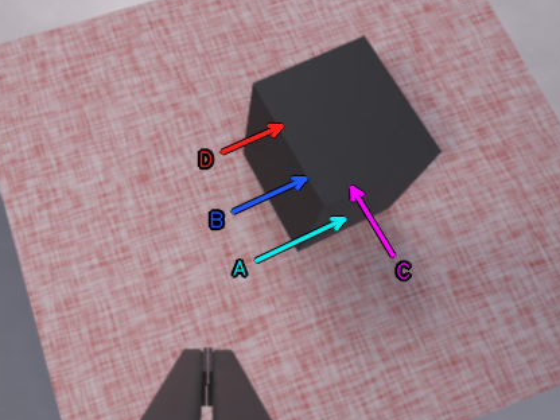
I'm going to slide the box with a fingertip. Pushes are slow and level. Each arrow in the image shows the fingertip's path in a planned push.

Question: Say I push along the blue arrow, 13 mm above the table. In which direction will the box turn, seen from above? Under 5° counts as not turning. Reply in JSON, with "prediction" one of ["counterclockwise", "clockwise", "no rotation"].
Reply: {"prediction": "no rotation"}
